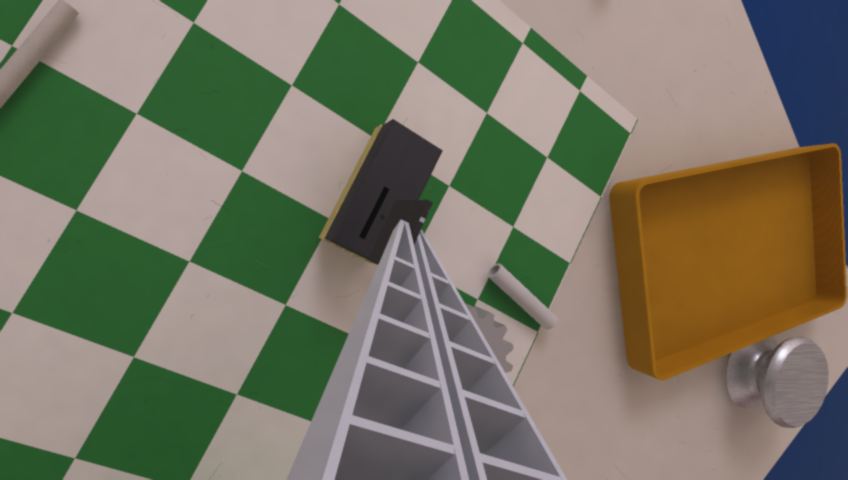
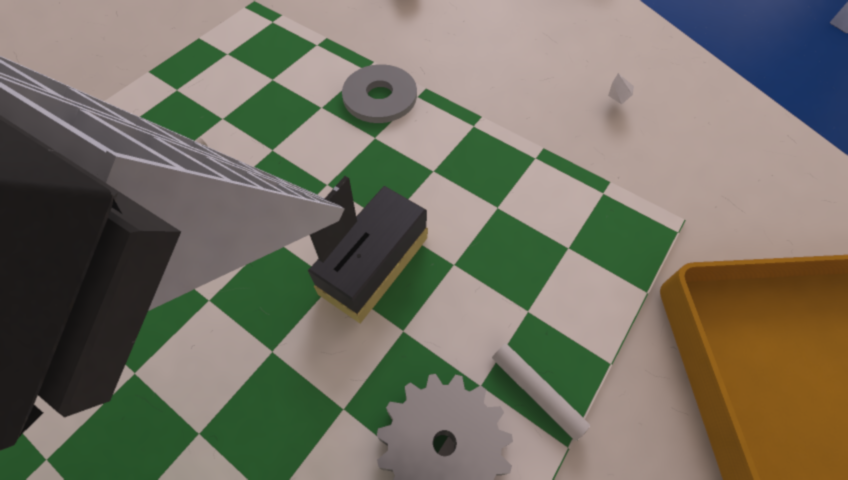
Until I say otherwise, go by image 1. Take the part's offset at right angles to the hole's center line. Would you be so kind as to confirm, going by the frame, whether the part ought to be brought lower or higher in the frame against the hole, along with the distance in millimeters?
Higher, 6.4 mm
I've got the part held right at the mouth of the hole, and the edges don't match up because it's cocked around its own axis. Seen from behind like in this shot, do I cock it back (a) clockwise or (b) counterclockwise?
a
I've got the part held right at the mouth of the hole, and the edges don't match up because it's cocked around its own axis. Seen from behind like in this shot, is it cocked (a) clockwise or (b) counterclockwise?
b
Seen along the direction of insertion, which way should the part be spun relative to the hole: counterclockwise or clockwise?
It should be spun clockwise.
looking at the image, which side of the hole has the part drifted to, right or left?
left
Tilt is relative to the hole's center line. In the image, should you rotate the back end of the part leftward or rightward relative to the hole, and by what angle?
Leftward, 2°
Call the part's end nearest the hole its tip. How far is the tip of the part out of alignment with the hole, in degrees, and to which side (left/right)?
2 degrees, left
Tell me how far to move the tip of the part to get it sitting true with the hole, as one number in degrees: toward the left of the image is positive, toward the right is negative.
-2°
